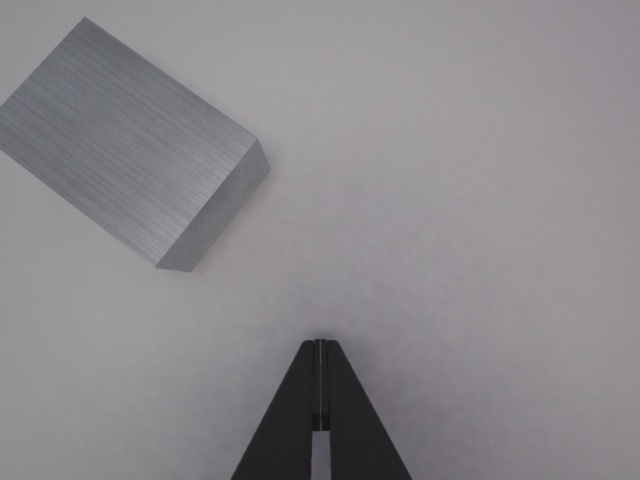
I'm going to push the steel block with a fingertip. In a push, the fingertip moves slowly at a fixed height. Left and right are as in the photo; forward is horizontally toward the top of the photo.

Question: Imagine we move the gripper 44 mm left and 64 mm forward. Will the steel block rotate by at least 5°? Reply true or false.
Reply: true

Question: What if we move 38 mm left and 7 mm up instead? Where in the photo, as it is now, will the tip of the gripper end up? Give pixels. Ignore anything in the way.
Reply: (200, 350)
